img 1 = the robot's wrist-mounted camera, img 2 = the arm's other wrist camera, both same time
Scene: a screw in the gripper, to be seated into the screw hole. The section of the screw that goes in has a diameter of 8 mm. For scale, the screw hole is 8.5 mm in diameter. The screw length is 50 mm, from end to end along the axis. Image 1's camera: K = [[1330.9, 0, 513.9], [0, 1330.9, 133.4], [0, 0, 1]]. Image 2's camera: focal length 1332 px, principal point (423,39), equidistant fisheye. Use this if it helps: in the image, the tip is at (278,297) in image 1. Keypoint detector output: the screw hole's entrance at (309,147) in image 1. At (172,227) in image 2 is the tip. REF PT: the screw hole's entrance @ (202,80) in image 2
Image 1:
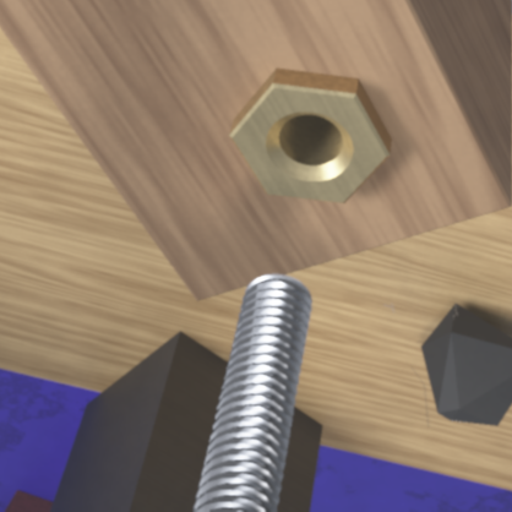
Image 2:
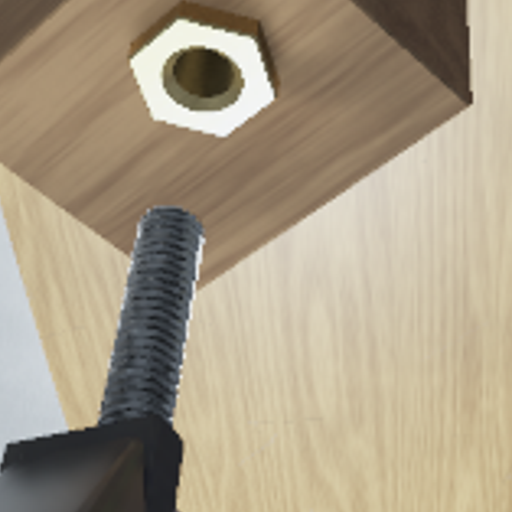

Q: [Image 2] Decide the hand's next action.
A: It's lined up and straight, so push it straight in.

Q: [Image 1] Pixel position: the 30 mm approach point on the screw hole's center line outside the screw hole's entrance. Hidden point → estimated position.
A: (277,305)

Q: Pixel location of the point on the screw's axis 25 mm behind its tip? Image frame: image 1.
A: (243,471)

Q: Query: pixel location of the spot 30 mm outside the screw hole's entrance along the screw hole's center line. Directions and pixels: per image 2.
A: (170,235)

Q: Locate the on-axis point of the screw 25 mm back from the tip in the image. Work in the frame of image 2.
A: (141,390)

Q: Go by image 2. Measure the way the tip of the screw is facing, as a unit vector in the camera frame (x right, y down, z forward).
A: [-0.01, -0.59, 0.81]

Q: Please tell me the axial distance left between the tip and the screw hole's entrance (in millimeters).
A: 28.6 mm

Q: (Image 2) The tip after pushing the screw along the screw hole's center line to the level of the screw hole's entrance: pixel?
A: (202,79)

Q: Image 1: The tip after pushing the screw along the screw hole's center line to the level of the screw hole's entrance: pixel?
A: (309,147)
